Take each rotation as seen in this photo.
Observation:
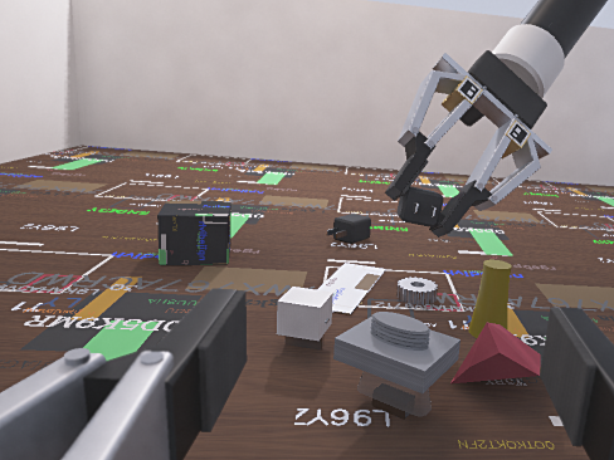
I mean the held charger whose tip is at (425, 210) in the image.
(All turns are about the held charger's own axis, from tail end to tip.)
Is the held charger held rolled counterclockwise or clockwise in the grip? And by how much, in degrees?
Counterclockwise, 28°
